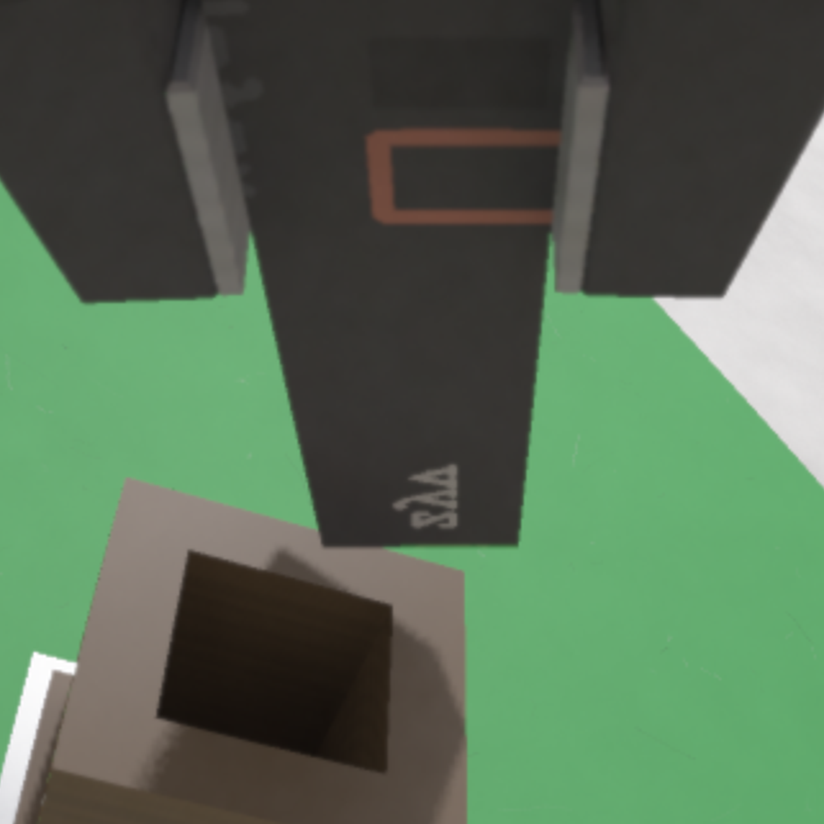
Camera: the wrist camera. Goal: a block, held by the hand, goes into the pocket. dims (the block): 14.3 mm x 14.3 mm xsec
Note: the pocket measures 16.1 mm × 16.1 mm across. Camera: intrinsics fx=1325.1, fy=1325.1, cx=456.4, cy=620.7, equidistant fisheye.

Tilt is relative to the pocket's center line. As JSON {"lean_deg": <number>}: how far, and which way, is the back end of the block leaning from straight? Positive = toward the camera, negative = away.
{"lean_deg": 29}
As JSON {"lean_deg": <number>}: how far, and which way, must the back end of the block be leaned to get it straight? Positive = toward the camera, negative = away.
{"lean_deg": -29}
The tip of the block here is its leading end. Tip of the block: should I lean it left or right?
Left.
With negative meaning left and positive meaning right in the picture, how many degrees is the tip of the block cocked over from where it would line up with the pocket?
13°
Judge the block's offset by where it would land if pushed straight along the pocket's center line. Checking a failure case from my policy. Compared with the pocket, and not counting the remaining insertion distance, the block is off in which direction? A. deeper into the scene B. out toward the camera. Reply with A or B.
A
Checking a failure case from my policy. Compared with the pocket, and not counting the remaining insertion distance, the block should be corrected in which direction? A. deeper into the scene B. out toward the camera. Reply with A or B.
B
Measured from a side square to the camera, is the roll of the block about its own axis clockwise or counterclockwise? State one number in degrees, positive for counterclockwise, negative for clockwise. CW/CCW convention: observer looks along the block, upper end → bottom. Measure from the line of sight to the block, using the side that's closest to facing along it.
-3
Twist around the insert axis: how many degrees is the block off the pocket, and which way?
4°, counterclockwise
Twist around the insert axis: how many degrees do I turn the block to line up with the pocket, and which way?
4°, clockwise
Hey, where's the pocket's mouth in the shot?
(282,657)
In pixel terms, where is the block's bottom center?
(421,463)
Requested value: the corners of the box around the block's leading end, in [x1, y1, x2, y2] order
[329, 386, 512, 545]
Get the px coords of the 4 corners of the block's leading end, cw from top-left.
(336,387), (509,386), (512,545), (329,545)
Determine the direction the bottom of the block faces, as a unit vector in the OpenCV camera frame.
[0.00, 0.35, 0.94]
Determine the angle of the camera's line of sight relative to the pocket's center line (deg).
43°
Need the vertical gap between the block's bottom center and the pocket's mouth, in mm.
8.5 mm
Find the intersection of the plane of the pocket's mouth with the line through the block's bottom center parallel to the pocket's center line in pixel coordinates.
(383,540)
